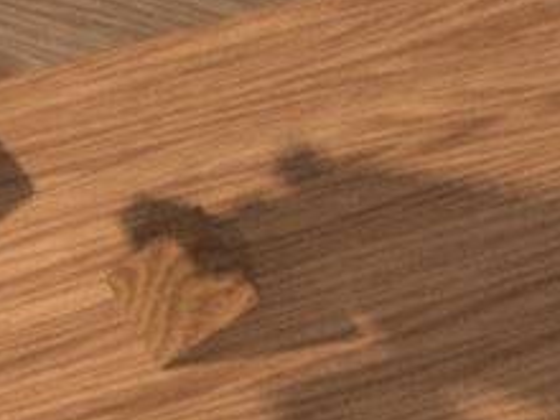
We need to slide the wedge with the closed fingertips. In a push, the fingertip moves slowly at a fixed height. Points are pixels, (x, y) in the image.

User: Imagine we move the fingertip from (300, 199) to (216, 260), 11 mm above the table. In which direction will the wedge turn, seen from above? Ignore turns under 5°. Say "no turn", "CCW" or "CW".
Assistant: no turn
